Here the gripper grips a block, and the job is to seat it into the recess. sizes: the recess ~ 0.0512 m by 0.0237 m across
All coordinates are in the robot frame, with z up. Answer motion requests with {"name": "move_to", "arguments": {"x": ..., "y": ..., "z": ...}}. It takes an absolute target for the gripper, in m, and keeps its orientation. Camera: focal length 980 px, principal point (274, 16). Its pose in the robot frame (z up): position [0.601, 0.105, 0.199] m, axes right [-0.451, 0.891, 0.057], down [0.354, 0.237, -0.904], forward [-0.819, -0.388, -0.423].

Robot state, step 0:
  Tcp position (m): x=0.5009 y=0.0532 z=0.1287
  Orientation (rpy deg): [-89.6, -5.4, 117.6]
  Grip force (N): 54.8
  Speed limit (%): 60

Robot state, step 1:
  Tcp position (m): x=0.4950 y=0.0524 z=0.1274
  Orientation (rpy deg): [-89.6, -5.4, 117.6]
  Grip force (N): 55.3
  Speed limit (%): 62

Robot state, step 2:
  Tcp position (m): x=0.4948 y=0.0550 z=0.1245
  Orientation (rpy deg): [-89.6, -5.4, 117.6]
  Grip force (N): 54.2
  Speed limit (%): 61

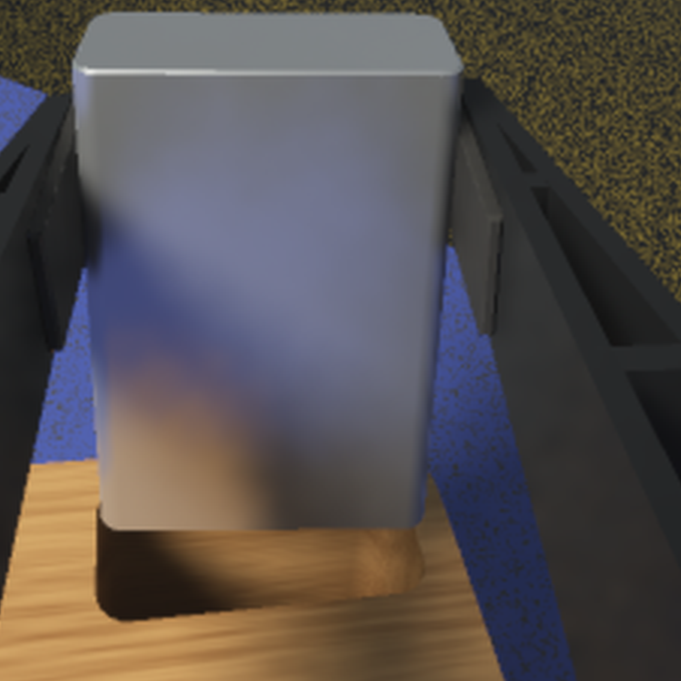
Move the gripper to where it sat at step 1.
{"name": "move_to", "arguments": {"x": 0.4950, "y": 0.0524, "z": 0.1274}}
